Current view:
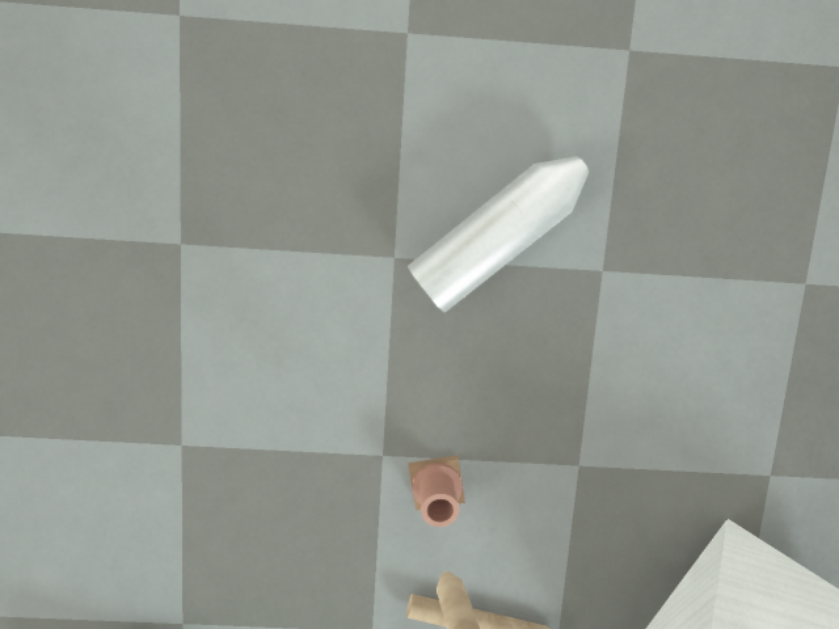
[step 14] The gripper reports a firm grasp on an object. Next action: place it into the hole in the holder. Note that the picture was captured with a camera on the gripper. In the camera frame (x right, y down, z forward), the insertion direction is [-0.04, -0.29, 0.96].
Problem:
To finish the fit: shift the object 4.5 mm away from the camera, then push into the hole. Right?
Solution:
No. That move goes the wrong way. Swing the object's rear end 8° left, pivoting on its leading end. Move the object 4.5 mm toward the camera. Then guide it straight in.
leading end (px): (446, 576)
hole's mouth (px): (440, 510)
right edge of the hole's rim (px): (453, 508)
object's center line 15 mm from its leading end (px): (461, 623)
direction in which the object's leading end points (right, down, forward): [-0.18, -0.28, 0.94]
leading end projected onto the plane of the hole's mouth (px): (440, 525)
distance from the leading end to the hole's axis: 4.5 mm
